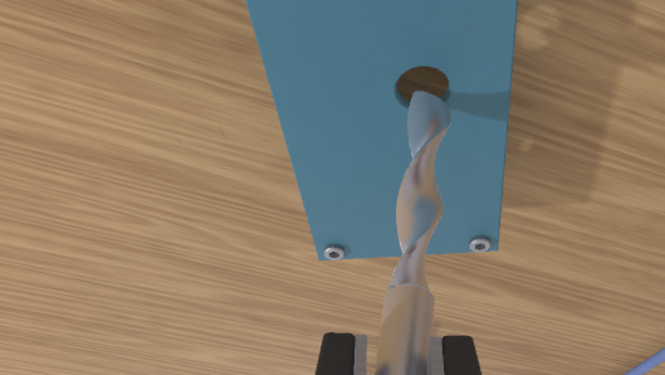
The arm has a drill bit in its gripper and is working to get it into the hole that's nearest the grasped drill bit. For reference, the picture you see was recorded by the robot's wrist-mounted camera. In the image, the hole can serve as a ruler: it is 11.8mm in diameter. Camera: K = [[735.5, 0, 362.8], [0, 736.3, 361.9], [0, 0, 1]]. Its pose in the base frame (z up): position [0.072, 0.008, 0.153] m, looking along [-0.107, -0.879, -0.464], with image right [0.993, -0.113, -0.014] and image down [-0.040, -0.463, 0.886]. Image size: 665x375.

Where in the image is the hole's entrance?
(422, 89)
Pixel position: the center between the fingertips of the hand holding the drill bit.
(395, 368)
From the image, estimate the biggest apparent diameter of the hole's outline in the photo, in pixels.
53 px
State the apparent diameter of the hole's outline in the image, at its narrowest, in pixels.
42 px
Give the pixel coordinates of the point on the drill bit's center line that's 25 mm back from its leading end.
(421, 191)
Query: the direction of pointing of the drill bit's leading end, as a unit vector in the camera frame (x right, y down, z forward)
[0.12, -0.90, 0.43]
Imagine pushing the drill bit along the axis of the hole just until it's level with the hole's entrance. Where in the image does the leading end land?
(431, 98)
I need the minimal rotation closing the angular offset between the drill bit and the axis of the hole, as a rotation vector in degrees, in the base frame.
[-1, 6, 0]
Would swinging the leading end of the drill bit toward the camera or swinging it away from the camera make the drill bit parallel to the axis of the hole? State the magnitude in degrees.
away, 1.5°
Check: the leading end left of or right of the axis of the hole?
right
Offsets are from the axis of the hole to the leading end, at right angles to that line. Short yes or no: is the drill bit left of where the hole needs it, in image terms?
No
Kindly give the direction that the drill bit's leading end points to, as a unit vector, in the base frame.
[0.11, 0.02, -0.99]
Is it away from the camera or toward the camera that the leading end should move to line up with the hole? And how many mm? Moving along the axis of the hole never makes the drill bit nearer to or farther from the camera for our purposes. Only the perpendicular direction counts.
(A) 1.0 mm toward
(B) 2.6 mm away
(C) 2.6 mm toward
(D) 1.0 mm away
C
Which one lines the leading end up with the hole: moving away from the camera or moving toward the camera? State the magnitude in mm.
toward, 2.6 mm
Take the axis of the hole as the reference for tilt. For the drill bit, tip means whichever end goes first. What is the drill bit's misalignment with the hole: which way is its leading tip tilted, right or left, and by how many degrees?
Right, 6.4 degrees
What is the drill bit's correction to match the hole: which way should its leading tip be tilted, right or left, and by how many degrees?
Left, 6.4 degrees
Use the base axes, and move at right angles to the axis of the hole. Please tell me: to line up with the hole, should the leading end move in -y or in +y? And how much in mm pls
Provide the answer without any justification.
+y, 2.6 mm
